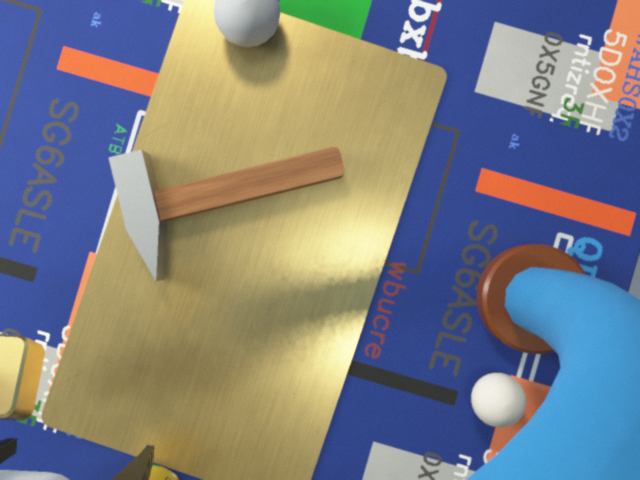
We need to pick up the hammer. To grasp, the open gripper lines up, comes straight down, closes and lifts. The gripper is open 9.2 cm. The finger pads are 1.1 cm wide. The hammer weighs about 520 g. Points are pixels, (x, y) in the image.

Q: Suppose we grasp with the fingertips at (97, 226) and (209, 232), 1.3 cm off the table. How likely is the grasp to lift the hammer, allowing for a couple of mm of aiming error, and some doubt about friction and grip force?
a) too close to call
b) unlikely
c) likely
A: c
